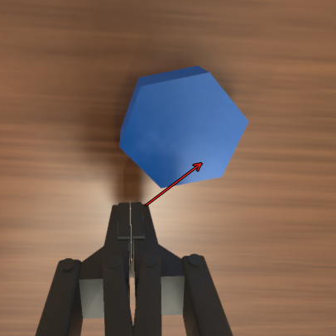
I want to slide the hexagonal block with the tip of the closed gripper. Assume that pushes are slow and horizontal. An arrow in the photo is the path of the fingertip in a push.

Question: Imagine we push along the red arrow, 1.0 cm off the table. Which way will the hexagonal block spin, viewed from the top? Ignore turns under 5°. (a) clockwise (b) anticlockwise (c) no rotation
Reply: b
